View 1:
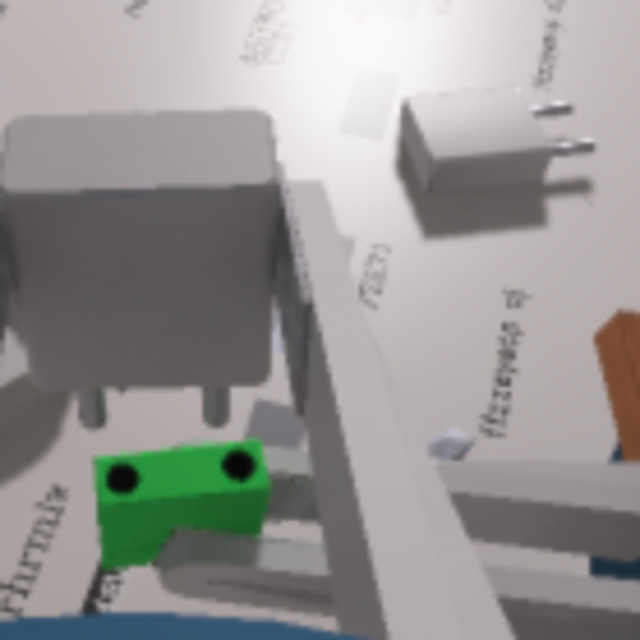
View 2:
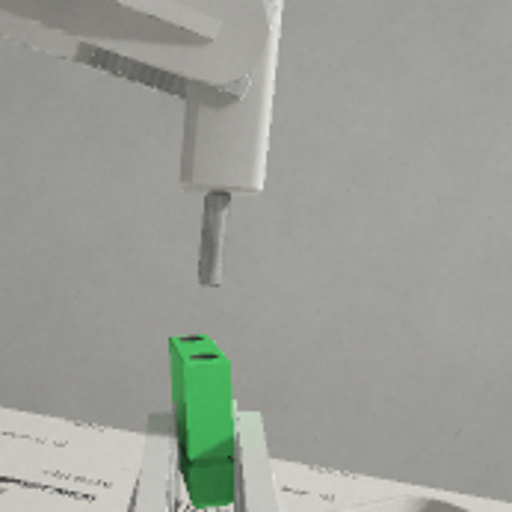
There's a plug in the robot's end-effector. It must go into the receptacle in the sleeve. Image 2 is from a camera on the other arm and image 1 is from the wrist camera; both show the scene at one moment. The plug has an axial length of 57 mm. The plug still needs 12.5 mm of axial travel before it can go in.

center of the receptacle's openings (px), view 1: (180, 472)
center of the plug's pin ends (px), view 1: (154, 419)
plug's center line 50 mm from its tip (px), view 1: (139, 191)
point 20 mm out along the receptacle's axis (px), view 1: (184, 415)
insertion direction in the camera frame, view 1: [0.02, 0.61, 0.79]
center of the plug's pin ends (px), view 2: (208, 281)
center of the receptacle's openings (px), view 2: (196, 347)
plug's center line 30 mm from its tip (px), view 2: (223, 128)
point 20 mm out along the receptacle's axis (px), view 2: (191, 247)
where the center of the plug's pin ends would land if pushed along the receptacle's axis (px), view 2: (211, 342)
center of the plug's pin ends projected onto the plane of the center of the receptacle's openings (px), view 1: (154, 454)
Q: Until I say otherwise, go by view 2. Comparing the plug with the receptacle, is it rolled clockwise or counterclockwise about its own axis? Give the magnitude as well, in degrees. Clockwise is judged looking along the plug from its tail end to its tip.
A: clockwise, 7°
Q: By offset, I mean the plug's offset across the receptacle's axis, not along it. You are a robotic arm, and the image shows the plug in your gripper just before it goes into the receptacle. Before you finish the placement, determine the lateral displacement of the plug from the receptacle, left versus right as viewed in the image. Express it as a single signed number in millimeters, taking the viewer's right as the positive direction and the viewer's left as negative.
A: +3 mm
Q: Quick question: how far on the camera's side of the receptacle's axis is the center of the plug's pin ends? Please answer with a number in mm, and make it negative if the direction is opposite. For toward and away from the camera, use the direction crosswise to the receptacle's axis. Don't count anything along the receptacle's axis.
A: -4
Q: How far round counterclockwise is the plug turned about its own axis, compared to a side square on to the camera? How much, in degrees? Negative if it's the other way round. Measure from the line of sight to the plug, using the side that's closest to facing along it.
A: 2
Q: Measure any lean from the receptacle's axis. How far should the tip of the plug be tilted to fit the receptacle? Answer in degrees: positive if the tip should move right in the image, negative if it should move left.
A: +8°
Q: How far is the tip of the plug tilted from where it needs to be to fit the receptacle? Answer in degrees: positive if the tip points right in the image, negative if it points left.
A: -8°
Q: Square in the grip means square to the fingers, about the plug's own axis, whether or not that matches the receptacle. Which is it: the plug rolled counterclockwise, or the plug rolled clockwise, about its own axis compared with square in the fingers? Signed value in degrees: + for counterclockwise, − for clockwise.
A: 0
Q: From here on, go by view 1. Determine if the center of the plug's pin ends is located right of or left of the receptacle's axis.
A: left
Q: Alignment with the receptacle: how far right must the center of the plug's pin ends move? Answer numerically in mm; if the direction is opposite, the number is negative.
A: 4
